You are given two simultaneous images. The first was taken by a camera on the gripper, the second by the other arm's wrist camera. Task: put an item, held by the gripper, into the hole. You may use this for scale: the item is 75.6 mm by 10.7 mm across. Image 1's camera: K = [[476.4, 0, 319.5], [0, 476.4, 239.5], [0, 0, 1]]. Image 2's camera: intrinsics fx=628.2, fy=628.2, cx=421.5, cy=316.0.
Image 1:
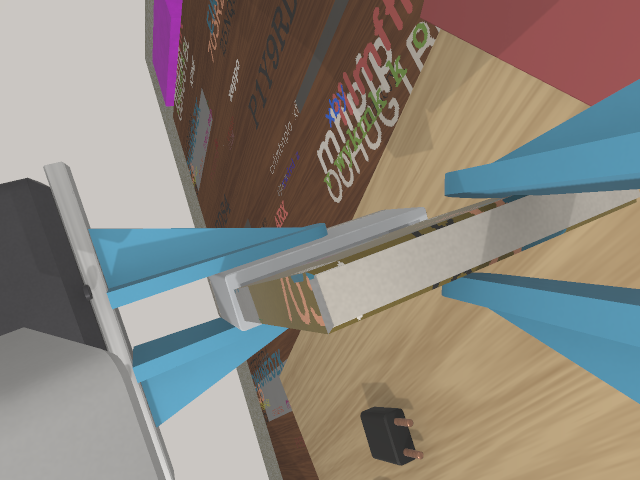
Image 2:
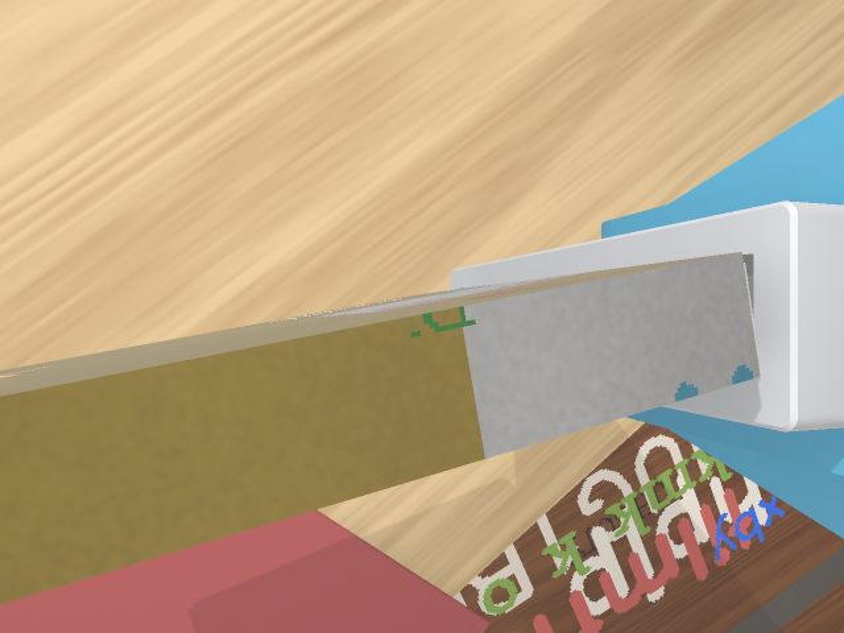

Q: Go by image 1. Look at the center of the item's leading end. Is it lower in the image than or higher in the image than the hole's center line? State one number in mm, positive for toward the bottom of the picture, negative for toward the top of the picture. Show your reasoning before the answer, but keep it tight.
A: Leading end at (340,266), hole at (342,263)
Gap along the axis ≈ 5.0 mm
Pushed straight in, it lands at (333,266)
Its miss has a component of 3.7 px toward the bottom of the picture
Scale that way ≈ 2.76 px/mm
Offset = 3.7 / 2.76 = 1.3 mm
Final answer: 1.3
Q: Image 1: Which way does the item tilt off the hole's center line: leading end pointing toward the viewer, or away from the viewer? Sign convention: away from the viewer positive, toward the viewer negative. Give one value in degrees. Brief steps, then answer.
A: If it were straight, the item would be seen about 29° from end-on
It's seen about 21° from end-on
Its tail end leans 29 - 21 = 8° toward the viewer, so its leading end points away from the viewer
Final answer: 8
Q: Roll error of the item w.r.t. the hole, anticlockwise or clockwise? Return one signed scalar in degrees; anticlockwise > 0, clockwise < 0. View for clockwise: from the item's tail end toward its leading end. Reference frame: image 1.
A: 1
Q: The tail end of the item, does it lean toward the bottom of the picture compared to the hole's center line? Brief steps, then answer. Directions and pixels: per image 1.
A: Leading end at (340,266)
50 mm back along its center line: (410,251)
If it were straight, that would be at (432,279)
The difference has a component of 25.4 px toward the top of the picture
At about 3.92 px/mm, that's 25.4 / 3.92 = 6.5 mm
Its tail end leans asin(6.5 / 50) = 7° that way, so its leading end points toward the bottom of the picture
Final answer: no
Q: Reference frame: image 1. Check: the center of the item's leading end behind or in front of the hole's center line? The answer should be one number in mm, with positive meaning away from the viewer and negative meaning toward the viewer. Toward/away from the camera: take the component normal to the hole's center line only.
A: -3.3
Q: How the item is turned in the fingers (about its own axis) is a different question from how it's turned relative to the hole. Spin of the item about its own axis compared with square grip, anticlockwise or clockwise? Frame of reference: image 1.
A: anticlockwise
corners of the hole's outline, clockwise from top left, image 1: (240,283), (419,219), (426,246), (249,316)
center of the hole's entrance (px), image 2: (547,316)
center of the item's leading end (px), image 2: (527,317)
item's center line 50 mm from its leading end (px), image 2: (146,398)
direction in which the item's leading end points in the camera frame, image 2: [0.91, -0.18, 0.37]
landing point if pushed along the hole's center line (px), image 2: (559,317)
